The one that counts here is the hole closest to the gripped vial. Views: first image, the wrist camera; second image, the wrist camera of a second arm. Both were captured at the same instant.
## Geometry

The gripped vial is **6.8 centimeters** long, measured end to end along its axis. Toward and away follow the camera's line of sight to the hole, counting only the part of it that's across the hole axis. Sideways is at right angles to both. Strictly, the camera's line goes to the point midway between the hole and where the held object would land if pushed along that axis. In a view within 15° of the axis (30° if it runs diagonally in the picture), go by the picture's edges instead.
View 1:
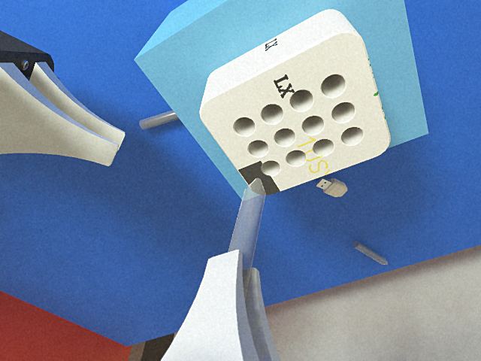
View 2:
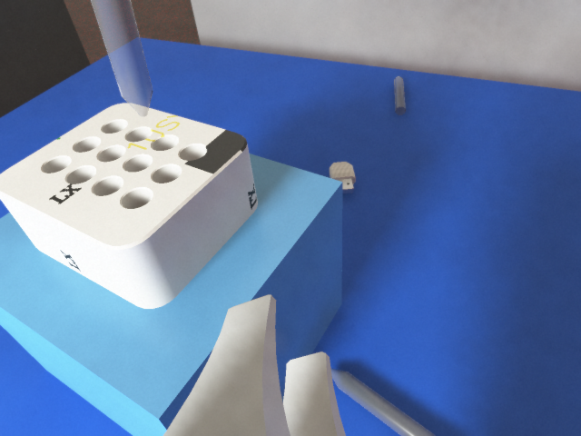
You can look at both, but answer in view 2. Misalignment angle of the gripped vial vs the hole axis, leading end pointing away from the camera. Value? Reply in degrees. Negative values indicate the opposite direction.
9.3
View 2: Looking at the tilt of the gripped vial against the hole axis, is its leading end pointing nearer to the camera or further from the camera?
Further
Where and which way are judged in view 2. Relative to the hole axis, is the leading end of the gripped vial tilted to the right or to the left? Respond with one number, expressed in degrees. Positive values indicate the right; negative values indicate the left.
-3.2
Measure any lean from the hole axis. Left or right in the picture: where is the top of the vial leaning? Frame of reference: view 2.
Right
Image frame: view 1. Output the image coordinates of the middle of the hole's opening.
[258, 149]
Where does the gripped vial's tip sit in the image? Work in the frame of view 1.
[258, 179]
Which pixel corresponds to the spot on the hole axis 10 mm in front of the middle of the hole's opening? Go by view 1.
[258, 161]
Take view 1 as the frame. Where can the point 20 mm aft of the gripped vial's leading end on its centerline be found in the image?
[250, 214]
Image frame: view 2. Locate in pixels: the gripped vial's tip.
[143, 114]
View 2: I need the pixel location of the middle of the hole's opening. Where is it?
[166, 173]
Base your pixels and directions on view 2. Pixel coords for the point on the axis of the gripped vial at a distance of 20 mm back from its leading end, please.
[126, 55]
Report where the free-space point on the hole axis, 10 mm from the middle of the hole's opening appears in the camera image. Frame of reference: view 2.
[157, 150]
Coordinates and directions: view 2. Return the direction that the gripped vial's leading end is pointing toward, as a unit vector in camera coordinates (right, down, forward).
[-0.04, 0.63, 0.78]
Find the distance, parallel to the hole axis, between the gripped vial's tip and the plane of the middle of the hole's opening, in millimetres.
23.8 mm
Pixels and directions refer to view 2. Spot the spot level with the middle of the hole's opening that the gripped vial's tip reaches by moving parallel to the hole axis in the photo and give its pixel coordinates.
[165, 174]
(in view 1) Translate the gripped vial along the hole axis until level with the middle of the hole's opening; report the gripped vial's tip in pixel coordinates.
[257, 148]
